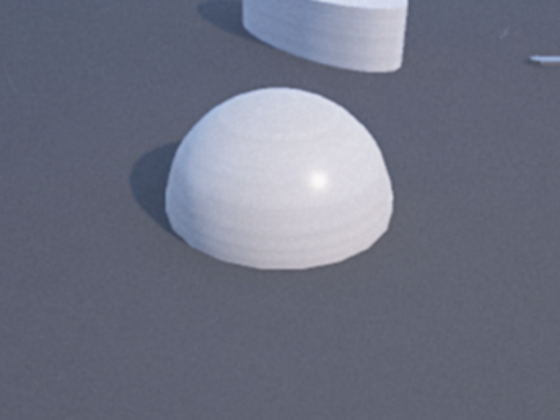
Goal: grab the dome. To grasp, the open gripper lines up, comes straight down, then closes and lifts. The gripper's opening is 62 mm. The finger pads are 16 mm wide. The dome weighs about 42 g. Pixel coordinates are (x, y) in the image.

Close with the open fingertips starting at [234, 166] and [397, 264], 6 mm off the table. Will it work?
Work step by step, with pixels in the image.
Way in: a finger hits the dome at [239, 97].
Answer: No.
